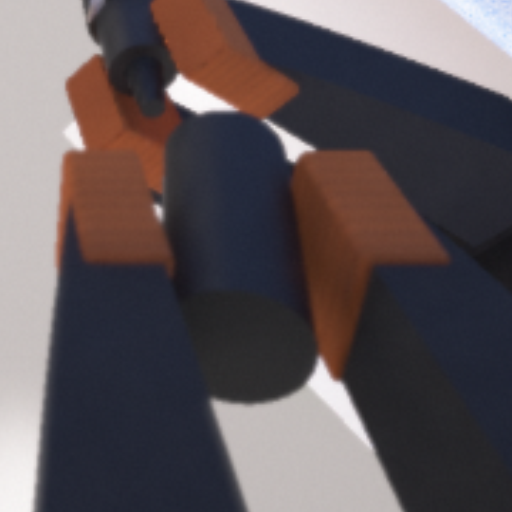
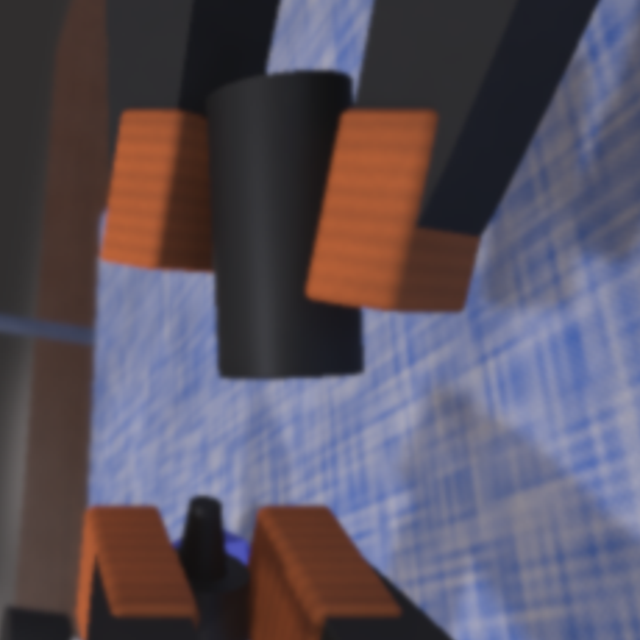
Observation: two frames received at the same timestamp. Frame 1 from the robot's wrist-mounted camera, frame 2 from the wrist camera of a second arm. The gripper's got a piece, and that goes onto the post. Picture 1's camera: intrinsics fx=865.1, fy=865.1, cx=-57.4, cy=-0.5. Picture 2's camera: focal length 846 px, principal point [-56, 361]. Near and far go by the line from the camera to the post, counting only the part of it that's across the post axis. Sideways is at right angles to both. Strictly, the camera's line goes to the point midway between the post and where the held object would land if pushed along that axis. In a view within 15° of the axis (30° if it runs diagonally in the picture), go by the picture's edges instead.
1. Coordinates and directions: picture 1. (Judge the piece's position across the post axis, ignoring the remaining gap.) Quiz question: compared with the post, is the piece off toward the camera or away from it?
Toward it
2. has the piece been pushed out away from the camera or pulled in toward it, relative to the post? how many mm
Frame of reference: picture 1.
pulled in toward the camera, 4.1 mm
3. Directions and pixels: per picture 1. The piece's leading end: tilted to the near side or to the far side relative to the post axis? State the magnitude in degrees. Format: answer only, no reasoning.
Far side, 12°
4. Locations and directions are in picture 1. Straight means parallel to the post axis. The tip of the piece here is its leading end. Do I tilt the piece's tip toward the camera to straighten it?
Yes.
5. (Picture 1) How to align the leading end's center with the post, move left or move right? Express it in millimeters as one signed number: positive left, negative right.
8.5
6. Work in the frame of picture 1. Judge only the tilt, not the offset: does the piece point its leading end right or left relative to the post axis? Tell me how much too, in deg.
Right, 9°
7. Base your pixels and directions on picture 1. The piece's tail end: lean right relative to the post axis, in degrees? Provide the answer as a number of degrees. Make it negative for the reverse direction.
-9
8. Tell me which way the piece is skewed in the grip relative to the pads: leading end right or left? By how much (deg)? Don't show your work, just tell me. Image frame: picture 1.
Right, 14°
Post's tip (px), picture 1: [153, 109]
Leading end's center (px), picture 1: [224, 157]
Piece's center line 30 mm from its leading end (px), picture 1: [232, 308]
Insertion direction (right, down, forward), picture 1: [0.03, -0.58, 0.82]
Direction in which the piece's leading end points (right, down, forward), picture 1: [0.25, -0.43, 0.87]
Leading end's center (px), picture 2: [289, 375]
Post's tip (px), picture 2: [205, 502]
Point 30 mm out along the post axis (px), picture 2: [218, 282]
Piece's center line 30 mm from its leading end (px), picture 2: [279, 139]
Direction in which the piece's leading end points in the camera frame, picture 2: [0.05, 1.00, 0.02]
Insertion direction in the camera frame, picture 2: [0.03, 0.96, 0.28]
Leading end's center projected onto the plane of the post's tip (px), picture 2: [278, 503]
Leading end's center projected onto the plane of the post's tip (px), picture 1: [198, 79]
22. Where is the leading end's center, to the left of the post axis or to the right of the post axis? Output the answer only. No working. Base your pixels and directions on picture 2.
Right
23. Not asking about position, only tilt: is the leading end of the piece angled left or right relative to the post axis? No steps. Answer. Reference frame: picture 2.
Right
